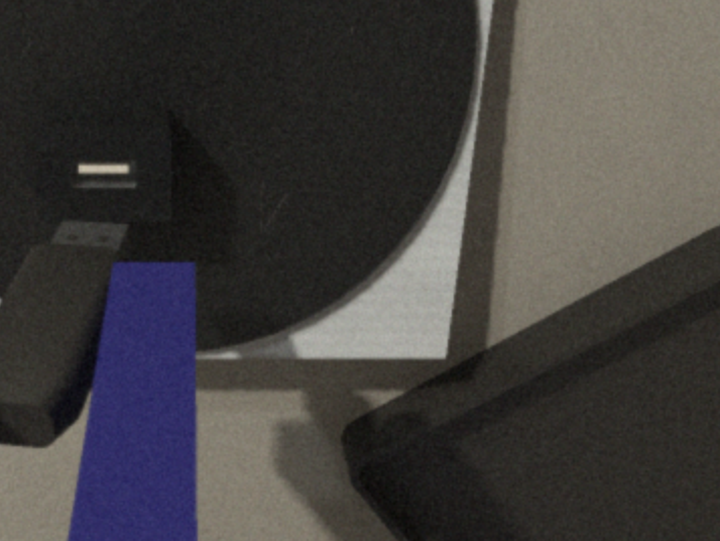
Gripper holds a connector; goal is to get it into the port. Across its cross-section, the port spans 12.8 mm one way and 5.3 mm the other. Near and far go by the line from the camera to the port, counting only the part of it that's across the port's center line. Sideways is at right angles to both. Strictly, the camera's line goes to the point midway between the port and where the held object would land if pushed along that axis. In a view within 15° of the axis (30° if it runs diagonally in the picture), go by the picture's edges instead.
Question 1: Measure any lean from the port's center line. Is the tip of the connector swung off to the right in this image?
Yes.
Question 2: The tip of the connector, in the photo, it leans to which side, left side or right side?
right
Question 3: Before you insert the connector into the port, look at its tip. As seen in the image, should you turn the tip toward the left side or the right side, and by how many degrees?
The left side, 3.2 degrees
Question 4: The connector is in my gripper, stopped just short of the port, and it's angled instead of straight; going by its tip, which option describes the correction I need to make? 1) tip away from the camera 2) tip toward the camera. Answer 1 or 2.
1
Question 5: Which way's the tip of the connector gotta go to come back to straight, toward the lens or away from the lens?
Away
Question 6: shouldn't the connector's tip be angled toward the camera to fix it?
no
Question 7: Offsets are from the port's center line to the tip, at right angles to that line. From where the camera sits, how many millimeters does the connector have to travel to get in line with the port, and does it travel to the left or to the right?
3 mm, to the left
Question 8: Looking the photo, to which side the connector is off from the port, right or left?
Right
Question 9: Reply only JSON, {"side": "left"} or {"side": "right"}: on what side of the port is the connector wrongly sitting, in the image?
{"side": "right"}
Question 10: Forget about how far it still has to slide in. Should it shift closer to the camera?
Yes
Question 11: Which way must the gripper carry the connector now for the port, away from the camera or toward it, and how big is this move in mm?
Toward the camera, 5 mm.
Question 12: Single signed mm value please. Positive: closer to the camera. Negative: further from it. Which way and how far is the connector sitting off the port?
-5
